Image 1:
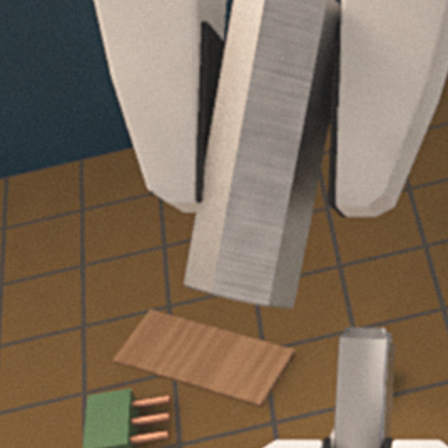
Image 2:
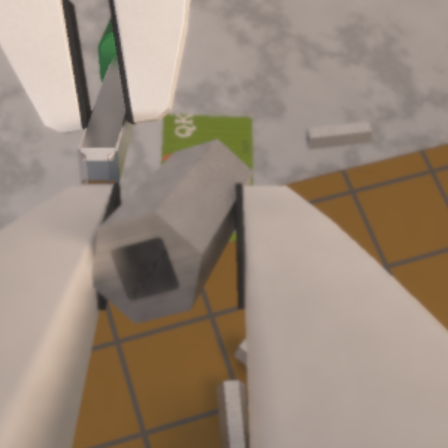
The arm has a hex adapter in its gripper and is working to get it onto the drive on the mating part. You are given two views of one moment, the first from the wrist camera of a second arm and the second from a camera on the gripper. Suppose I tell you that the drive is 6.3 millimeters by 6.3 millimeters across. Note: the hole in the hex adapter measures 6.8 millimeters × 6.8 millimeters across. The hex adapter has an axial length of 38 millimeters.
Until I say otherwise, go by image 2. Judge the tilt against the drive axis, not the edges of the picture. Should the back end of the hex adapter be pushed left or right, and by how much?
Right, 12°
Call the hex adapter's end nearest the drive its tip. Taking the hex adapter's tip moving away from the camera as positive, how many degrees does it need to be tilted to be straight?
-6°
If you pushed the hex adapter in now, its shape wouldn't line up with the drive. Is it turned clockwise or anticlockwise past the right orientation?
It's turned anticlockwise past it.
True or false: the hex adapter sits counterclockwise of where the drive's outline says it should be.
True.
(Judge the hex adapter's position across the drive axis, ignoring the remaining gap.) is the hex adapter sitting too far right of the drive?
yes
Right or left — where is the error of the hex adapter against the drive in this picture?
Right
